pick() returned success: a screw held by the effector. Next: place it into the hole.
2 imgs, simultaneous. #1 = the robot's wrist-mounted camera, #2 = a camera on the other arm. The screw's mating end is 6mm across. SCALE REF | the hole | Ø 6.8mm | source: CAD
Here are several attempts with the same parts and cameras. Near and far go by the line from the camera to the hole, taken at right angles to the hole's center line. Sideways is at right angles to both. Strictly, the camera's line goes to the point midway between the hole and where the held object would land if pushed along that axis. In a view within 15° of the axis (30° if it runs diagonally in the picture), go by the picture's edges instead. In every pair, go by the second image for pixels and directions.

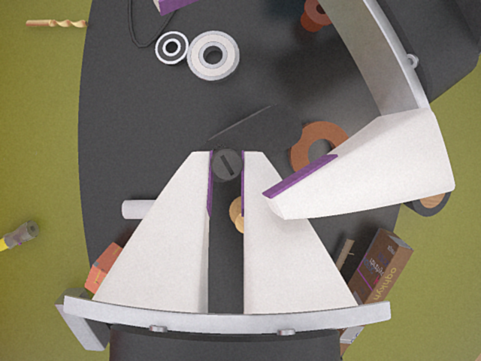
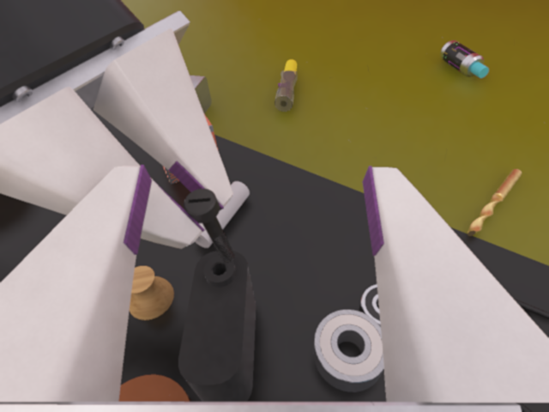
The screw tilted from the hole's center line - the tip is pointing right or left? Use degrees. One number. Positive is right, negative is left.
6
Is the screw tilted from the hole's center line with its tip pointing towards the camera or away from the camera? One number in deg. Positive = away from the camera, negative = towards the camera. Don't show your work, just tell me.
5
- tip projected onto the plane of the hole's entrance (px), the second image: (233, 274)

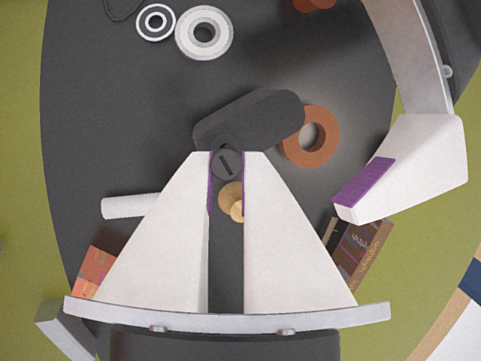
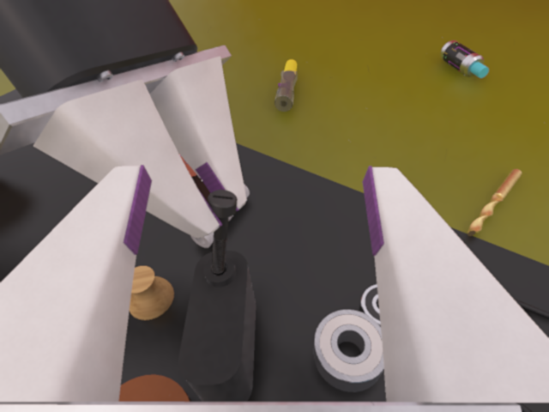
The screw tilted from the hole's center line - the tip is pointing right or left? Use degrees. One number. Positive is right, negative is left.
-14
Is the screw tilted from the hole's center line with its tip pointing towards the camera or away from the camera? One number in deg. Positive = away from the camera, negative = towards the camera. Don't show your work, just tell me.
-4
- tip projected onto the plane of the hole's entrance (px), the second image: (218, 272)
